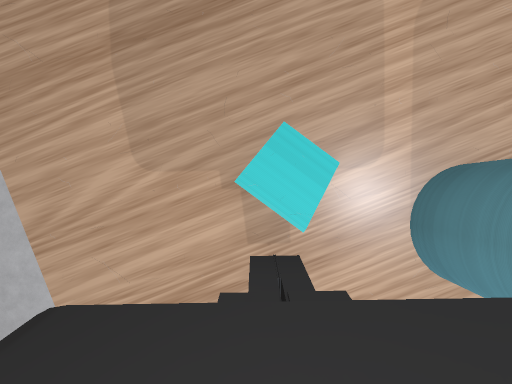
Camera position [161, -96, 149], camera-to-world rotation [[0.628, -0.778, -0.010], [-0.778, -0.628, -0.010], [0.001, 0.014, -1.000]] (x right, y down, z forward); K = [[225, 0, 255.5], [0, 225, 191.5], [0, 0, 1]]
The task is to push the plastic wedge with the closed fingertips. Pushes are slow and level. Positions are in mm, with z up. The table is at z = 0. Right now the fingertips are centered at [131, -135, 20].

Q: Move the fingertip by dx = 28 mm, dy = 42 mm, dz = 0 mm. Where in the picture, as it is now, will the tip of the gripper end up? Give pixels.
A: [248, 188]

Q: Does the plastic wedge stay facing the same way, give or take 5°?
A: No.

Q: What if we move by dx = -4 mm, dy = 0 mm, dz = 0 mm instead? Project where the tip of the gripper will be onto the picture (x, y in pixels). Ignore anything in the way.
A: [270, 277]
